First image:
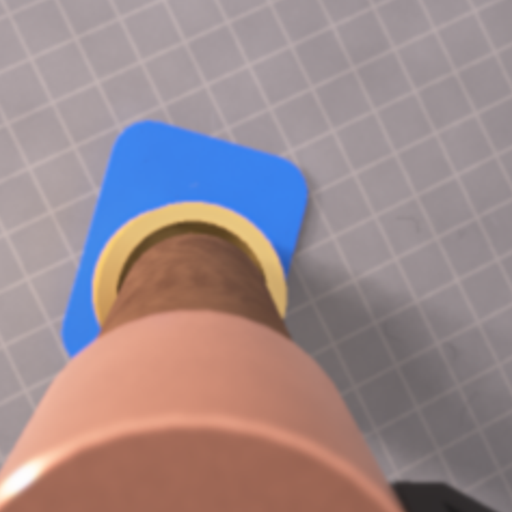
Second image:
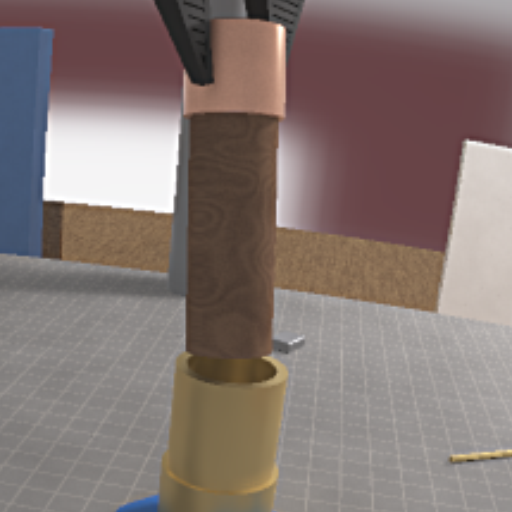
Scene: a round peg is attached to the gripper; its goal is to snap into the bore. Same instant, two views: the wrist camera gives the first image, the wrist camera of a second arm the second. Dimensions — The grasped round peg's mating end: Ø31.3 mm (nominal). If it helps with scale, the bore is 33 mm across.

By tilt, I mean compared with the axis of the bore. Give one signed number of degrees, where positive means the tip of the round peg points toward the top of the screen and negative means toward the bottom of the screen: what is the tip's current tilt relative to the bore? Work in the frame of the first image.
9

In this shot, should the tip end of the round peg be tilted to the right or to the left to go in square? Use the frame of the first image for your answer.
It should be tilted to the left.

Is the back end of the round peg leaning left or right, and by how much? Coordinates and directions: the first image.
Left, 6°

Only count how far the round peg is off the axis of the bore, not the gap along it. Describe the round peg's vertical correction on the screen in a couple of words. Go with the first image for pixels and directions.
Move it up
